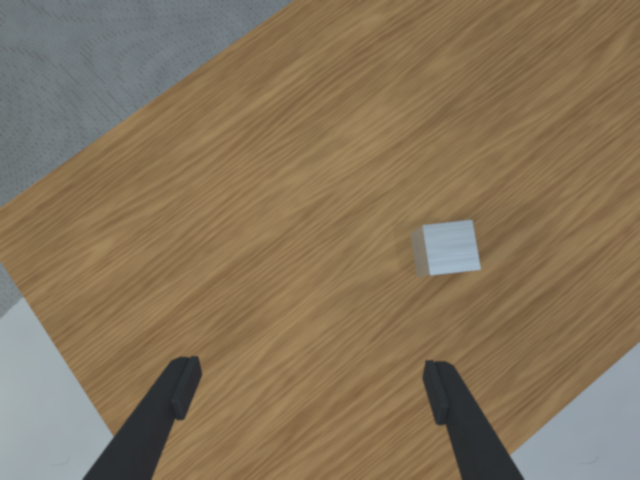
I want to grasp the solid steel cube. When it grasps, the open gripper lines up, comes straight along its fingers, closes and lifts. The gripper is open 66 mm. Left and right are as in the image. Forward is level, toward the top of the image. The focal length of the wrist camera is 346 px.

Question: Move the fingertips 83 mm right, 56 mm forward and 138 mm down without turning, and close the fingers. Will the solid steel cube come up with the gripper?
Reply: Yes.

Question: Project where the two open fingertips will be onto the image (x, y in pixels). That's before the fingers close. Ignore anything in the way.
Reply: (390, 240) and (483, 241)

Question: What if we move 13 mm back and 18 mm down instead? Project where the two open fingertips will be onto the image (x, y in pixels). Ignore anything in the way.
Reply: (217, 393) and (410, 396)

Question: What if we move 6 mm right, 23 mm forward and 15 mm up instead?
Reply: (208, 286) and (459, 289)

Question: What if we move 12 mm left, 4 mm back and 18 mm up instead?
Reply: (129, 396) and (396, 401)

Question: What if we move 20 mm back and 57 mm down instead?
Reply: (244, 381) and (389, 384)
